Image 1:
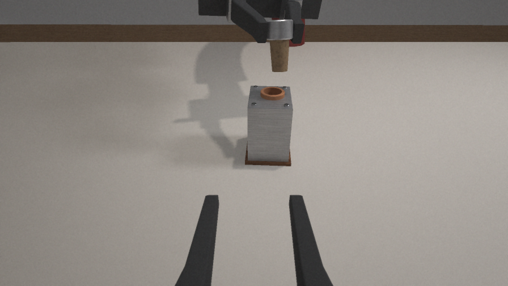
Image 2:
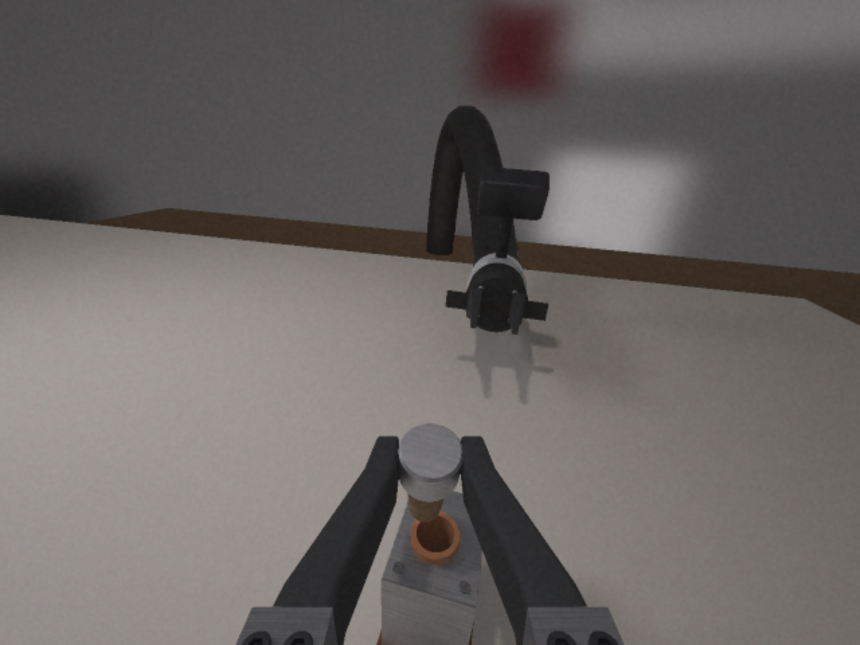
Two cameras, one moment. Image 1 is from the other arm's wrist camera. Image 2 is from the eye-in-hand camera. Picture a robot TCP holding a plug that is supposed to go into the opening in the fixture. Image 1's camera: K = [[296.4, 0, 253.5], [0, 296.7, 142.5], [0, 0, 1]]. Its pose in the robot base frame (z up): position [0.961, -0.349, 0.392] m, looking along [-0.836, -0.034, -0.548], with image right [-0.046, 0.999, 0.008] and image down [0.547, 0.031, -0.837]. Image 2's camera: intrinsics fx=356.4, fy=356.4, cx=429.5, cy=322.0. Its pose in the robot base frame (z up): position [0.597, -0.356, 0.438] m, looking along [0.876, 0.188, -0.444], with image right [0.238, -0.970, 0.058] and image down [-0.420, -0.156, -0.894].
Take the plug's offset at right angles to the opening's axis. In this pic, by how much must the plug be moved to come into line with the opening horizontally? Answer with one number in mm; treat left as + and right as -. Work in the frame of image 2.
-5.9 mm
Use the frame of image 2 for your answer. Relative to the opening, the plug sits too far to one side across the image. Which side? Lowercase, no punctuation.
left
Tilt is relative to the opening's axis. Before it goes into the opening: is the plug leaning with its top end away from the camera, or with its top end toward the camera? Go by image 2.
toward
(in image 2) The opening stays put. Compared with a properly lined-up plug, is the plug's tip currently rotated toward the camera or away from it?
The tip is rotated 12° away from the camera.
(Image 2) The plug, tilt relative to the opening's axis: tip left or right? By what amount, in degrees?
2° left
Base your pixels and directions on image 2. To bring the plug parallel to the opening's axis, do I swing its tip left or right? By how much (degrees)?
2° right
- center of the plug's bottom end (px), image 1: (279, 71)
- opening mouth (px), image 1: (272, 91)
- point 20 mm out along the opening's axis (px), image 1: (273, 70)
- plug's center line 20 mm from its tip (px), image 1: (279, 48)
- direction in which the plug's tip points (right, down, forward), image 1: [0.04, 0.93, 0.37]
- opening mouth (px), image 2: (435, 533)
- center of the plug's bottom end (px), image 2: (424, 505)
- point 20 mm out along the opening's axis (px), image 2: (438, 503)
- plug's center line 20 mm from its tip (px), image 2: (427, 481)
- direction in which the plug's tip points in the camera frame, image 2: [-0.07, 0.78, 0.62]
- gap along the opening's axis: 19.2 mm
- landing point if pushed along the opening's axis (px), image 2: (422, 533)
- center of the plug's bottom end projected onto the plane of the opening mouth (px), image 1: (278, 90)
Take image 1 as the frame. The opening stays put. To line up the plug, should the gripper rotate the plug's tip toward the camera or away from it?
Rotate the tip 11° away from the camera.
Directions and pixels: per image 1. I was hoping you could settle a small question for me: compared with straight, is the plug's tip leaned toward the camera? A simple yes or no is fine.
Yes
